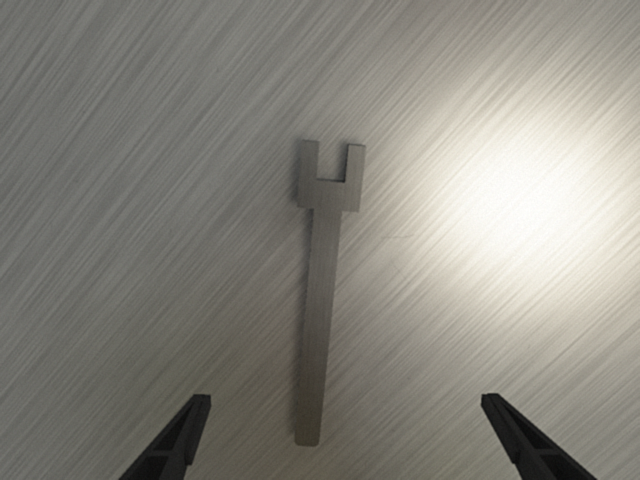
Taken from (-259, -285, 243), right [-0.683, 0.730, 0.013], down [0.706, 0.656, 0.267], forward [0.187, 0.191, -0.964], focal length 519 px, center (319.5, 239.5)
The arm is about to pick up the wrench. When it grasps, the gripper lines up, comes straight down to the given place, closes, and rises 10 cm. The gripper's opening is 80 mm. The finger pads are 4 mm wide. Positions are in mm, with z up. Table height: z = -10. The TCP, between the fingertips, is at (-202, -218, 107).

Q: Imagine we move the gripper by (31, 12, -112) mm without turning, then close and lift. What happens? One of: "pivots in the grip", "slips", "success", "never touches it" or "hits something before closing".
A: success

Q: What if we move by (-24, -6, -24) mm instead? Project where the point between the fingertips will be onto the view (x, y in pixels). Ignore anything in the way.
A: (379, 302)

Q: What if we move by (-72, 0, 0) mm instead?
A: (529, 227)
